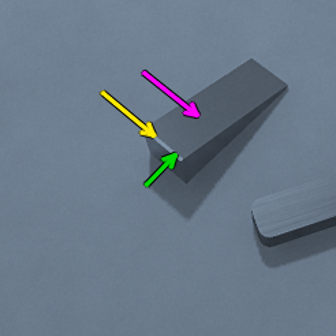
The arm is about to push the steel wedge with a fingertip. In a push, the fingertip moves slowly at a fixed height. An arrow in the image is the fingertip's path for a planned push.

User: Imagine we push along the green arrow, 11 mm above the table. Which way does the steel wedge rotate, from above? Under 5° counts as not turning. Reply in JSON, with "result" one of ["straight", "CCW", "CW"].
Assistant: {"result": "straight"}
